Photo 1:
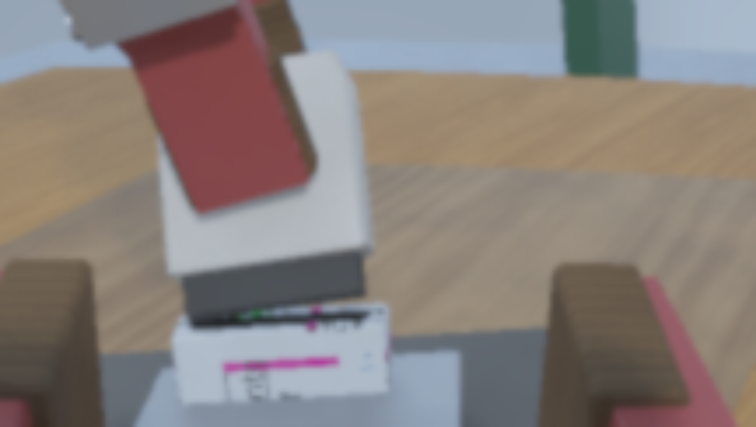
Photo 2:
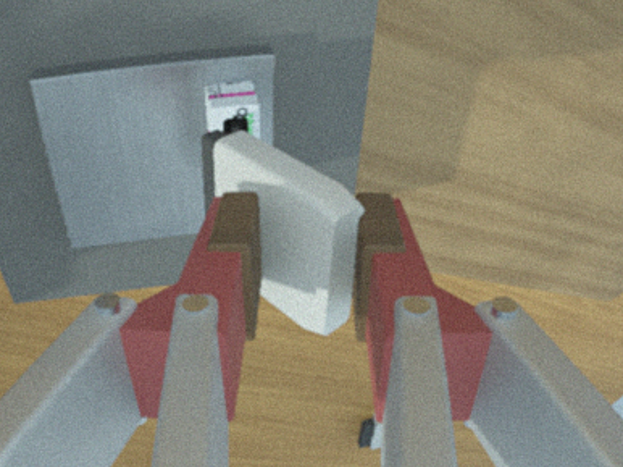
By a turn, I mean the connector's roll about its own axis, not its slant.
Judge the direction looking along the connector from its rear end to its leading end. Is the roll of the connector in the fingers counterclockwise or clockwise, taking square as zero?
Clockwise
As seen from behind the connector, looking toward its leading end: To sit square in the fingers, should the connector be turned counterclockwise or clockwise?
Counterclockwise
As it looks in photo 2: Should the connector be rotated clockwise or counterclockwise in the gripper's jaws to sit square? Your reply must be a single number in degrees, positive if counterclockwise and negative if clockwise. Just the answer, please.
4
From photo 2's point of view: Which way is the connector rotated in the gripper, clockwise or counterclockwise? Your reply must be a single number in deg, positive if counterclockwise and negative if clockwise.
-4
